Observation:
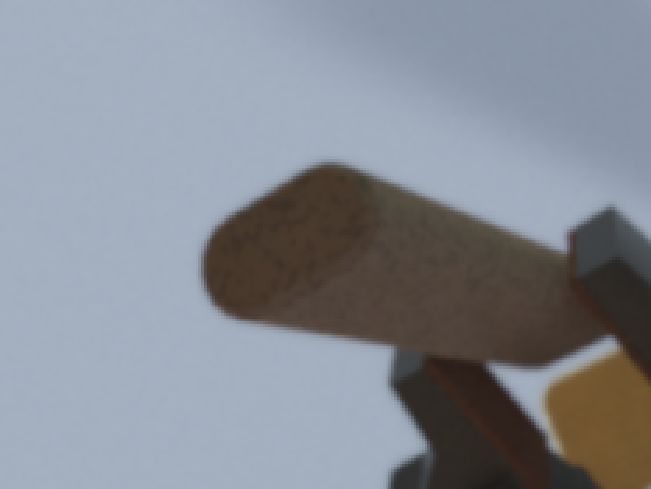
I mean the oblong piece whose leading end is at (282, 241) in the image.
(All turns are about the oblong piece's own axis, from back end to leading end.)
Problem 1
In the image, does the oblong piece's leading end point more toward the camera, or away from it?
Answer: Toward
